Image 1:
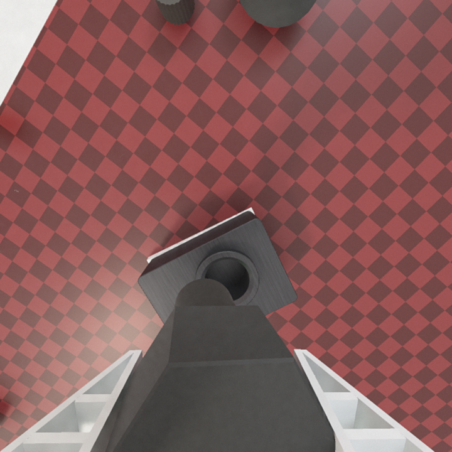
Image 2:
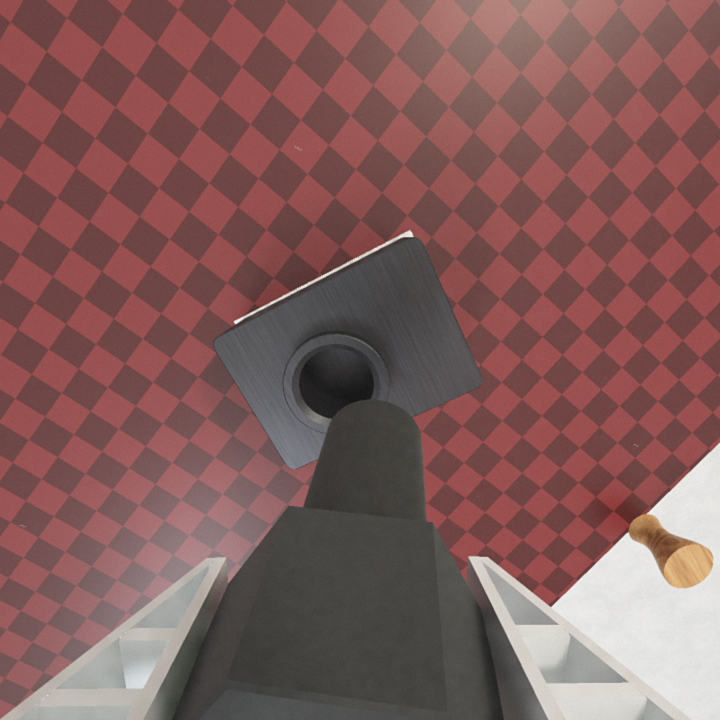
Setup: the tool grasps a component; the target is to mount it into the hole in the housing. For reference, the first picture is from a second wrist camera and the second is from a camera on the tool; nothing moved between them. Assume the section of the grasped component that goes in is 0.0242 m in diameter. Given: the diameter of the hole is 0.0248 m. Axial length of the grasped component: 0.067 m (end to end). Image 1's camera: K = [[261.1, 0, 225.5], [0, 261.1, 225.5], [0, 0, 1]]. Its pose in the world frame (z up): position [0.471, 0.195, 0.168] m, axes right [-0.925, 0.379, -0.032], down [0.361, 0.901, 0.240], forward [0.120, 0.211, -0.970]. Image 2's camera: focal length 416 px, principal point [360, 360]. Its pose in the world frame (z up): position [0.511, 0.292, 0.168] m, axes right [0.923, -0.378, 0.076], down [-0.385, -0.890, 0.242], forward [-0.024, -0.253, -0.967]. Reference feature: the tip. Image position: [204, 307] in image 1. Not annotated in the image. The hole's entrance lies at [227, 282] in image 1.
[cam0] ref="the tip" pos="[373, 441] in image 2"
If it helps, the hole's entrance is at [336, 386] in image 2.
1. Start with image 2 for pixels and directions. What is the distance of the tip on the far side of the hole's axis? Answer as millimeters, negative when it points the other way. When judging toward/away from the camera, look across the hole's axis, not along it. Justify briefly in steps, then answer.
Image 2: tip at [373, 441], hole at [336, 386]
Image 1: tip at [204, 307], hole at [227, 282]
Let g be the gap along the axis, d the offset away from image 2's camera, and s the offset to the right in image 2
s ≈ 11.8 mm
In image 2 it looks 11.8 mm out along the axis: 0.35 g + 0.93 d - 0.12 s = 11.8
In image 1 it looks 8.4 mm out along the axis: 0.4 g - 0.89 d - 0.2 s = 8.4
Solving: g = 31.8 mm, d = 2.2 mm
=> 2.2
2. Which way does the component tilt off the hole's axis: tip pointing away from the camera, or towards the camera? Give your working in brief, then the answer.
Tip at [373, 441]
50 mm back along its center line: [348, 640]
If it were straight, that would be at [380, 612]
The difference has a component of 33.1 px away from the camera
At about 5.49 px/mm, that's 33.1 / 5.49 = 6.0 mm
Its back end leans asin(6.0 / 50) = 7° that way, so its tip points towards the camera
=> towards
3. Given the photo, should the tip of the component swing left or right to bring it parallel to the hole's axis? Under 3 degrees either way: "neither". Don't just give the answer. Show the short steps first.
Tip at [373, 441]
50 mm back along its center line: [348, 640]
If it were straight, that would be at [380, 612]
The difference has a component of 27.9 px left
At about 7.08 px/mm, that's 27.9 / 7.08 = 3.9 mm
Its back end leans asin(3.9 / 50) = 4° that way, so its tip points right
=> left
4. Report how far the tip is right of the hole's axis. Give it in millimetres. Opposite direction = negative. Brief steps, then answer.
Tip at [373, 441], hole at [336, 386]
Gap along the axis ≈ 31.3 mm
Pushed straight in, it lands at [371, 396]
Its miss has a component of 36.4 px right
Scale that way ≈ 3.08 px/mm
Offset = 36.4 / 3.08 = 11.8 mm
=> 11.8
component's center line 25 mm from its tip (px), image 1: [208, 337]
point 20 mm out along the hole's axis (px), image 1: [229, 300]
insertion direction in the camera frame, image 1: [-0.06, -0.20, 0.98]
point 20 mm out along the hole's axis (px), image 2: [331, 411]
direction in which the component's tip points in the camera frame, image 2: [0.10, -0.39, 0.91]
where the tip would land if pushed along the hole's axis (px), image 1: [205, 277]
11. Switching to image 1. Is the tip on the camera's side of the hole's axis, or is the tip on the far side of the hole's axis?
camera's side
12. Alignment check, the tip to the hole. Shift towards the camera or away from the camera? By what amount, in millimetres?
3.6 mm away
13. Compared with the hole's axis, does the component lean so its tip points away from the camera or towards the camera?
away
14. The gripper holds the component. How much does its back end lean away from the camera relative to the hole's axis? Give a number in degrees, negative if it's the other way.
-6
